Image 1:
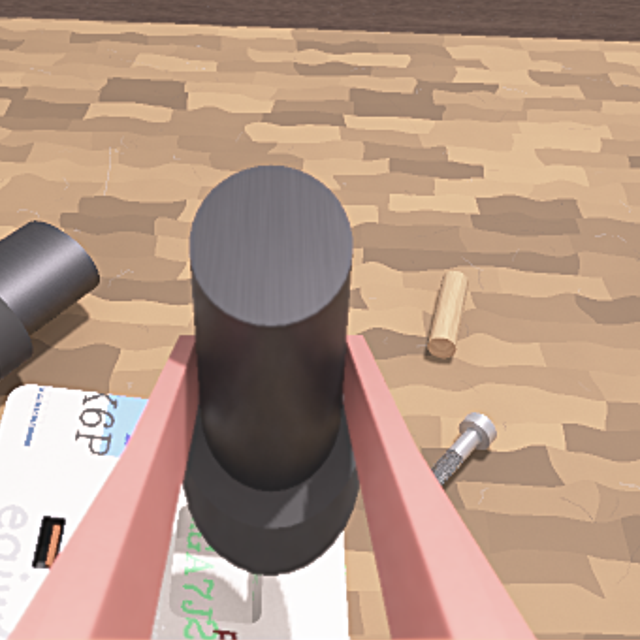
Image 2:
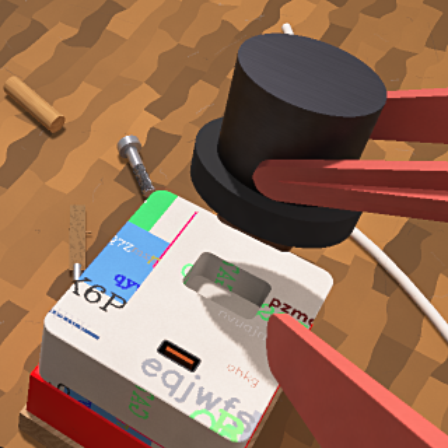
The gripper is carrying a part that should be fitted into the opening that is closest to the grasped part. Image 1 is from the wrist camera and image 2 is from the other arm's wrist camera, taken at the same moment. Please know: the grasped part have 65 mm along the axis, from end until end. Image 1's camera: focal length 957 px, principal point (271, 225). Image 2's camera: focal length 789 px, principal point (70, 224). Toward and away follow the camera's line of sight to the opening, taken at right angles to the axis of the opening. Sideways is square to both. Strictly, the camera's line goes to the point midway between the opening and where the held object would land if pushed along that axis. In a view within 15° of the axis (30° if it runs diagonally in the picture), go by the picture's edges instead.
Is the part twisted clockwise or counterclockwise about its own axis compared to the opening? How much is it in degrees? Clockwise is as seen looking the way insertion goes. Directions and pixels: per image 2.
1° counterclockwise
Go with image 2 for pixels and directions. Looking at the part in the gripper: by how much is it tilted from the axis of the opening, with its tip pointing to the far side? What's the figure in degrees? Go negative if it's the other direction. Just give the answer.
10
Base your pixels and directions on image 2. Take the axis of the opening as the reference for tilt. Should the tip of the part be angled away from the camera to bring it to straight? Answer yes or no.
no
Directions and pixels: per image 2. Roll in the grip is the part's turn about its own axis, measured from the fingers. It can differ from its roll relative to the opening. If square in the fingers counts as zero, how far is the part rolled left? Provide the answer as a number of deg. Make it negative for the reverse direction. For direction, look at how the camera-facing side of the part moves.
0
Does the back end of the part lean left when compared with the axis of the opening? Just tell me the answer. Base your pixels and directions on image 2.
yes
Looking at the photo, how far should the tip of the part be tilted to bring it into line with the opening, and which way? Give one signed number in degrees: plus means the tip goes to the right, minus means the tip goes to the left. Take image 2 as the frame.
-2°
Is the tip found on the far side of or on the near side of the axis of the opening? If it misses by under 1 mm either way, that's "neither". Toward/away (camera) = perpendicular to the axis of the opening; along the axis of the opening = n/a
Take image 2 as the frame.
far side
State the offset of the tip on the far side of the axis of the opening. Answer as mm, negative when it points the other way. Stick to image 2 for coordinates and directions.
6.1
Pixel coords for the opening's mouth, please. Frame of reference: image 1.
(218, 561)
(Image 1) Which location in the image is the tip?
(271, 491)
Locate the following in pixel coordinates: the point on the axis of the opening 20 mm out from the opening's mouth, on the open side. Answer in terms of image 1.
(232, 507)
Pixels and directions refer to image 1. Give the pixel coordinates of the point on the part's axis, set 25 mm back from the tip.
(271, 407)
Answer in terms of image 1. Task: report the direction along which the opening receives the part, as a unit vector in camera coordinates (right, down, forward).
[-0.18, 0.77, 0.62]
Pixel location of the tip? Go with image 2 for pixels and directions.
(262, 218)
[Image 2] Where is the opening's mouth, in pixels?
(227, 284)
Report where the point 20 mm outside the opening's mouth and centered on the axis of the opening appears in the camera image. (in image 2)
(241, 246)
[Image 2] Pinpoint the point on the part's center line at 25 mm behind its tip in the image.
(278, 170)
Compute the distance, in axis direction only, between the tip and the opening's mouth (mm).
29.2
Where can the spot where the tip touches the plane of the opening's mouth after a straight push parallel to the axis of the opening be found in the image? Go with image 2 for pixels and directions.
(239, 275)
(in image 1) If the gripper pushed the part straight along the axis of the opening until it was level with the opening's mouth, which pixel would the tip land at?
(247, 572)
